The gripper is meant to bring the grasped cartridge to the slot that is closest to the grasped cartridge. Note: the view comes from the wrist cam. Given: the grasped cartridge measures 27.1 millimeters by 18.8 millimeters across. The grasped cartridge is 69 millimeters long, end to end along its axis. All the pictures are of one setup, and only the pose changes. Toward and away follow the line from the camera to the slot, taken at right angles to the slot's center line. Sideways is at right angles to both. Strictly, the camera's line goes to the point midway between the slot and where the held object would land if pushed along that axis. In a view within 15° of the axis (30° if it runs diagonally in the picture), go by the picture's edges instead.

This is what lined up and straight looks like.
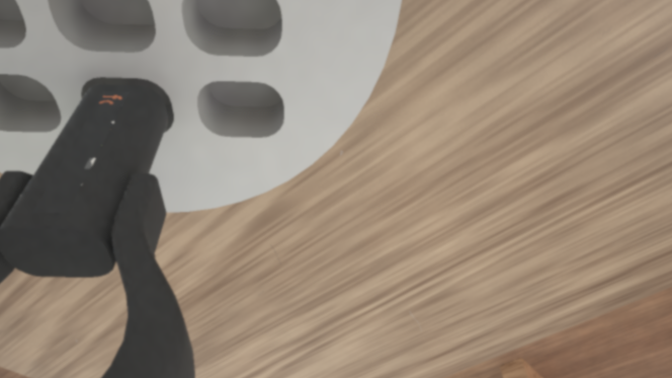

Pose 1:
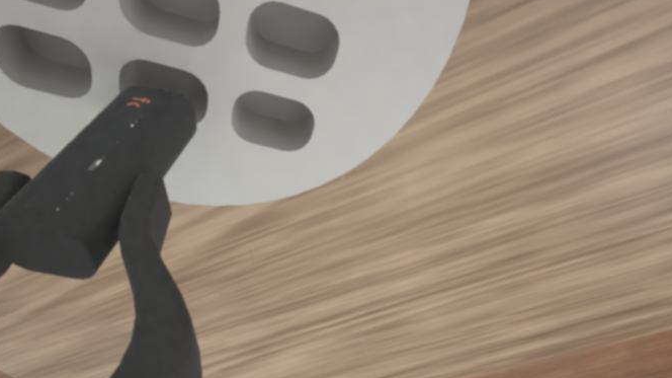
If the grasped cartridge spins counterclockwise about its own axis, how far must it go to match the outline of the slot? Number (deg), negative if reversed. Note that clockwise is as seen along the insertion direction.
-14.1

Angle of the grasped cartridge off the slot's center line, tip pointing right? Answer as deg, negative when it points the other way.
9.4

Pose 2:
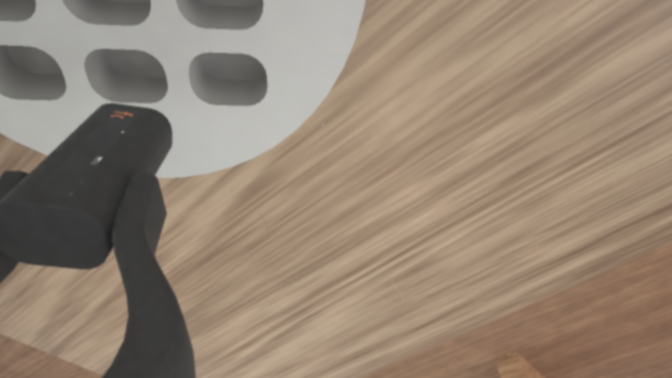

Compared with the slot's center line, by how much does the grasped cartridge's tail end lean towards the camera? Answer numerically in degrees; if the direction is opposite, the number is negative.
8.7

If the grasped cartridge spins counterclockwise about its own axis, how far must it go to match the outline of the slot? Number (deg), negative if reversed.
6.3

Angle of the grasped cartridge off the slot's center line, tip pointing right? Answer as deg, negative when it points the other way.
6.5

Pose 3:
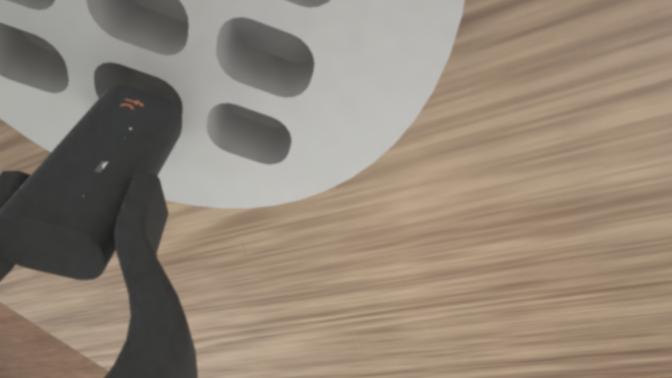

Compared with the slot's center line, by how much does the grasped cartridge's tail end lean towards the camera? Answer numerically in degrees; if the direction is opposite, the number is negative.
8.0

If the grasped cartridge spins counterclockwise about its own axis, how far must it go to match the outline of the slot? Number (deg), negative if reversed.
-1.9

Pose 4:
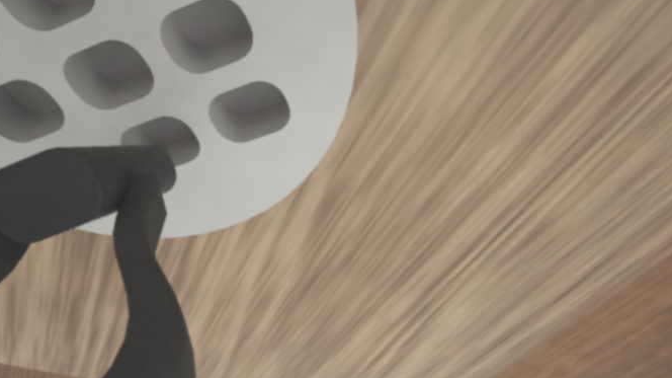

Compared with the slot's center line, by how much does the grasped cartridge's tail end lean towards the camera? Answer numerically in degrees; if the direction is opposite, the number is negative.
30.8

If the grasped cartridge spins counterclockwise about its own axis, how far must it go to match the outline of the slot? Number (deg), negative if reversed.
0.2

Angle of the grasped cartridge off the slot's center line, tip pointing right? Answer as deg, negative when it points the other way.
15.0

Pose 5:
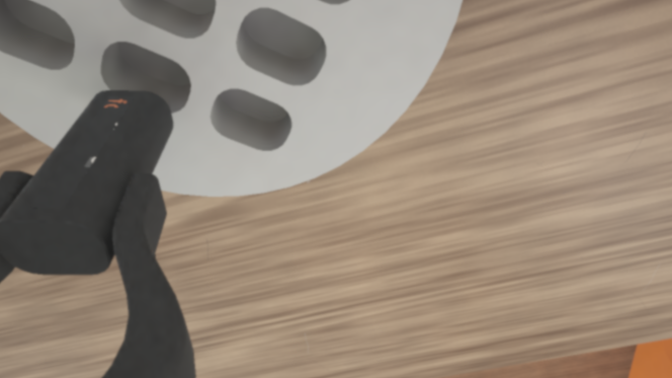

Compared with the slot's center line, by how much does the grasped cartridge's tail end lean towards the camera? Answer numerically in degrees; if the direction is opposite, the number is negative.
0.9

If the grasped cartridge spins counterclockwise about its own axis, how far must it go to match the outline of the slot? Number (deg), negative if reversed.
-25.0

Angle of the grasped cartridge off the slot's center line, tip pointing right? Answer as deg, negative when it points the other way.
2.1

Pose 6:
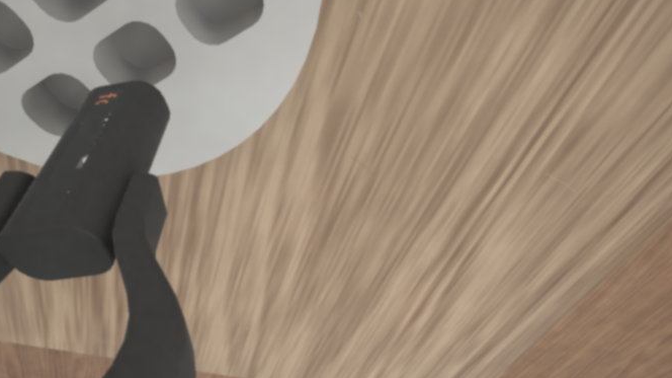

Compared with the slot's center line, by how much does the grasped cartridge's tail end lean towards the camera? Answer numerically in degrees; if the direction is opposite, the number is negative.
-2.2

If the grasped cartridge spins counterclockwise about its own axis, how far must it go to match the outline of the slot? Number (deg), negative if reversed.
18.8

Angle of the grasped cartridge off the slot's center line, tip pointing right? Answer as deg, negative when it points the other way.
-1.3
